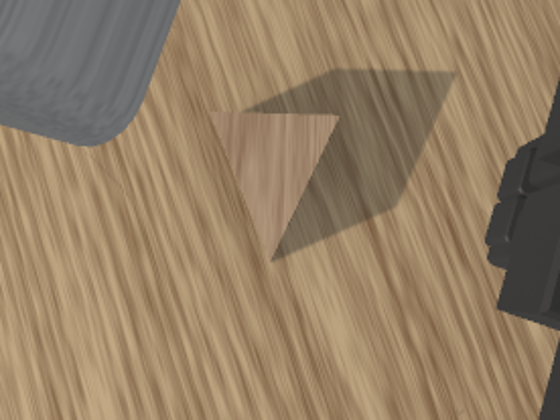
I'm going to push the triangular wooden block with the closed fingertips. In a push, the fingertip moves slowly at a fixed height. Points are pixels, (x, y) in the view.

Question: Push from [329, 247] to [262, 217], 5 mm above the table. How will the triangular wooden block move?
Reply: It slides, and turns clockwise by about 35° (seen from above).
